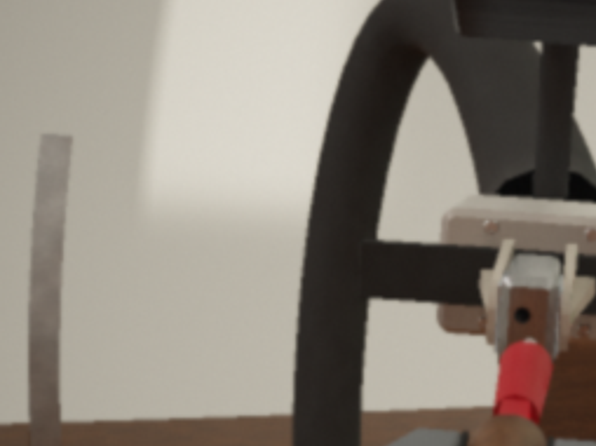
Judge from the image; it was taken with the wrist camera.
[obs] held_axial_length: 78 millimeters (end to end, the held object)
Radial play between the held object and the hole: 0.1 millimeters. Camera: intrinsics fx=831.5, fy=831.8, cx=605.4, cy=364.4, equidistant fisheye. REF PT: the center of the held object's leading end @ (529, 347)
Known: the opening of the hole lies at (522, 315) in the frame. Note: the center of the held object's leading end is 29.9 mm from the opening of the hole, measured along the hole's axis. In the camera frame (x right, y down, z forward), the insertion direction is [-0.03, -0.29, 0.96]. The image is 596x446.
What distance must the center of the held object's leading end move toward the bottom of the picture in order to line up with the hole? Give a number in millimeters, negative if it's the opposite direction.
-0.4

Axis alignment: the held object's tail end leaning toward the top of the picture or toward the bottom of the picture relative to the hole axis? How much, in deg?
0.0 deg

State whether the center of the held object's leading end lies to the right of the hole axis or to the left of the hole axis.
right

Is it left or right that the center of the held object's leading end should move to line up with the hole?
left

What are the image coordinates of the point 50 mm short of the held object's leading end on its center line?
(513, 427)

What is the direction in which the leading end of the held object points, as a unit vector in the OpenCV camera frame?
[-0.03, -0.29, 0.96]

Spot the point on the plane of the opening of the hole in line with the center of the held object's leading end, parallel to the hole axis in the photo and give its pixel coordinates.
(536, 316)

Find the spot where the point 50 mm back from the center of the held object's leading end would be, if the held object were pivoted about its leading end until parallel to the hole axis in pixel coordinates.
(513, 427)

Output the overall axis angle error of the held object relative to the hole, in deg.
0.0 deg
